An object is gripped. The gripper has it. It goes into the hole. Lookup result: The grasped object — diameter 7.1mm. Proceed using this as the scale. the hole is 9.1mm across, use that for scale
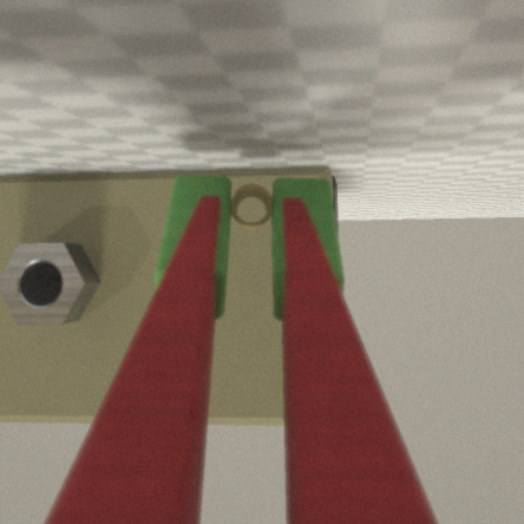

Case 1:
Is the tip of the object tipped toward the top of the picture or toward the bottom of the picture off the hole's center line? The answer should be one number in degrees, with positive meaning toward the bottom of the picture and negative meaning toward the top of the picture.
0
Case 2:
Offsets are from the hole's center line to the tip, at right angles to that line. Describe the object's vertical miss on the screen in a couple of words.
Too far up
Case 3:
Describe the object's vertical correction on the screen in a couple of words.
Move it down
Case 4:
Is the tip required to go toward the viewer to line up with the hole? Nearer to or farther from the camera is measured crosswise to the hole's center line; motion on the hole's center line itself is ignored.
no
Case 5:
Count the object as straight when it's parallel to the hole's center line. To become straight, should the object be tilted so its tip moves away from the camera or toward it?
It should be tilted so its tip moves toward the camera.
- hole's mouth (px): (40, 283)
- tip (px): (251, 211)
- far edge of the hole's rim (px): (19, 283)
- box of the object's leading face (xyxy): [233, 193, 269, 229]
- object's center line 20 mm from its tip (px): (251, 206)
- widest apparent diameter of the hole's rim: 45 px
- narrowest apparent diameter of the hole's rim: 42 px
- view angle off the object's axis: 2°
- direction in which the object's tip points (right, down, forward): [-0.01, 0.14, 0.99]
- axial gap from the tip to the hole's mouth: 7.2 mm
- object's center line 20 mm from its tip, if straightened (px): (235, 205)
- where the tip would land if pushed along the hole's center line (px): (256, 213)
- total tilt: 8°
